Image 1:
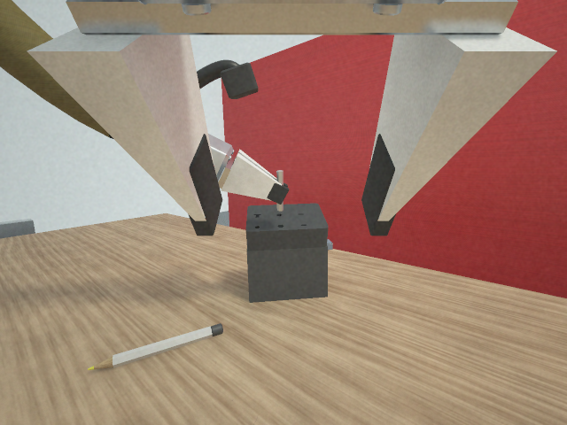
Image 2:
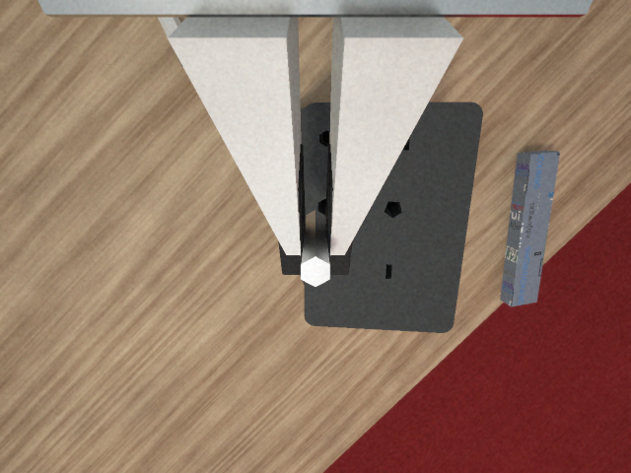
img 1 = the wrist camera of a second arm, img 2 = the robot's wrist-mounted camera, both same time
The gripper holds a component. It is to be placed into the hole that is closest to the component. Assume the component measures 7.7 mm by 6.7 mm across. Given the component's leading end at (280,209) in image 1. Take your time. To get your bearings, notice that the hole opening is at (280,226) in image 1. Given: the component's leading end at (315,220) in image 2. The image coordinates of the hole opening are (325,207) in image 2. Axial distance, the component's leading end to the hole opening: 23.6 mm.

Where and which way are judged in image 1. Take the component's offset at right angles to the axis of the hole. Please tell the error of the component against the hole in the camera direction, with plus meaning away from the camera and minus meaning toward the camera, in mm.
-2 mm
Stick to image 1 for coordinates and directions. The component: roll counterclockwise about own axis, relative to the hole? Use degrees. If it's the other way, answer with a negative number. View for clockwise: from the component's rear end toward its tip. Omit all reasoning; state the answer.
0
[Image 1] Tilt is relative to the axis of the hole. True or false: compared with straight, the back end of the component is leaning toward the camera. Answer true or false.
false
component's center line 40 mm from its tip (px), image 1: (280,177)
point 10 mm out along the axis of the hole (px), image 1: (280,219)
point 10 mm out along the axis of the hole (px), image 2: (324,213)
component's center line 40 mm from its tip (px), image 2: (315,260)
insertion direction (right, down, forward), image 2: [0.10, -0.30, 0.95]
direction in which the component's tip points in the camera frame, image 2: [0.00, -0.31, 0.95]
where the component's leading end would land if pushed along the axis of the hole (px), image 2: (320,206)
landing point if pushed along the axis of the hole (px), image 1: (280,227)
